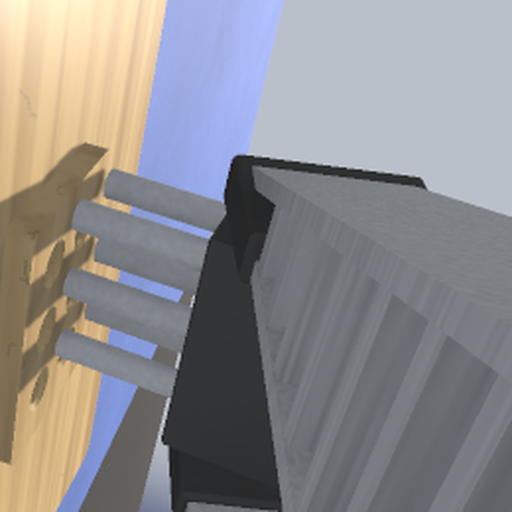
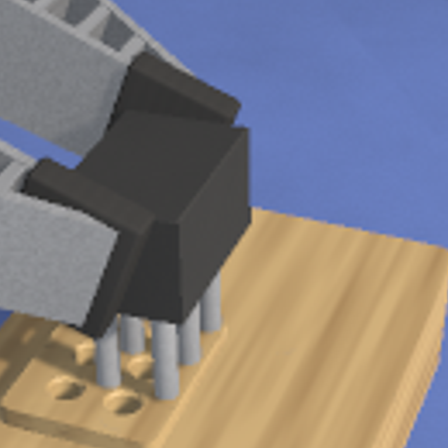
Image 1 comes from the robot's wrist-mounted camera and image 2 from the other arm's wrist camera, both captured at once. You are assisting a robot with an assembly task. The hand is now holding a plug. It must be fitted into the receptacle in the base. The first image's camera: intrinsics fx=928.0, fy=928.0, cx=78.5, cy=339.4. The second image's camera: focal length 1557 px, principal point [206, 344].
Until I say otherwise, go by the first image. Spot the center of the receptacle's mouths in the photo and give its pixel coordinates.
[61, 309]

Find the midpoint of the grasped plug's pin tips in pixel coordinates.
[84, 264]

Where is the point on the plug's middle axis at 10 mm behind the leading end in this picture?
[171, 293]

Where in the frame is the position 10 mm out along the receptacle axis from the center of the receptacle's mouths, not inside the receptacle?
[150, 338]

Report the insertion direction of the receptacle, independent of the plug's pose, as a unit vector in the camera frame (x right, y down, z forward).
[-0.93, -0.30, 0.21]

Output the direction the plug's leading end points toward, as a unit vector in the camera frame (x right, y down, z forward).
[-0.91, -0.33, 0.25]

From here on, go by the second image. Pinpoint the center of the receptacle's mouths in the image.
[118, 360]

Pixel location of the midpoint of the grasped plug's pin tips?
[161, 352]

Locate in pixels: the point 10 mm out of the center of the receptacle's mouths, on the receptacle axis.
[117, 298]

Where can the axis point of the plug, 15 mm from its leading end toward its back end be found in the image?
[155, 256]

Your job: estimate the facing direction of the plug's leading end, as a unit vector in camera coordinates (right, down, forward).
[0.03, 0.82, 0.57]

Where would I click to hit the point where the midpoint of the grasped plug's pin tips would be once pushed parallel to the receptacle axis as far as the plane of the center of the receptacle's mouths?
[160, 355]

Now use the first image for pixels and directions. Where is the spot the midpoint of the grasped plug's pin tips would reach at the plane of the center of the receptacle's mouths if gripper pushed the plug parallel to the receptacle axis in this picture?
[80, 262]

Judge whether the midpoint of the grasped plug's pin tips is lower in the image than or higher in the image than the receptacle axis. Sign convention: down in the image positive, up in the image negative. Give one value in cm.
-0.53

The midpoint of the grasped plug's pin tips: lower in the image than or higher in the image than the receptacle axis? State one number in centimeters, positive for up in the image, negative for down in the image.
0.53

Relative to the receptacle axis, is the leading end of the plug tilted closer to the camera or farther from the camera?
Farther

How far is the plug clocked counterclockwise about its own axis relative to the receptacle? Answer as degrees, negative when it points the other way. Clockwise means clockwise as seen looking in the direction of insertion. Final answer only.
0

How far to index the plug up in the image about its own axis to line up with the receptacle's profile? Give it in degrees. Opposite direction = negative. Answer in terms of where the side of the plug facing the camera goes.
0

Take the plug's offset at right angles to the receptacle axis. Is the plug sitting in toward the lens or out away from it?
out

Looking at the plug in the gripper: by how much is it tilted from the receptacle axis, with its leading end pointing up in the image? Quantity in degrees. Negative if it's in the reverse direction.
2

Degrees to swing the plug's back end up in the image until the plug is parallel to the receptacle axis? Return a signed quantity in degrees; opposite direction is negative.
2
